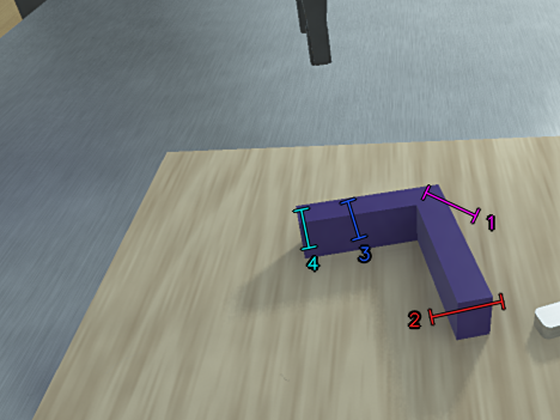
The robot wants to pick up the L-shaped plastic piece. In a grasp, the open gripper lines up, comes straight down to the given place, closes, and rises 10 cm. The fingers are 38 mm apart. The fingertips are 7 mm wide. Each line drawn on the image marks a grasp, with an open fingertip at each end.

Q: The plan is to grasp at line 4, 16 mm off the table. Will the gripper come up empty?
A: No
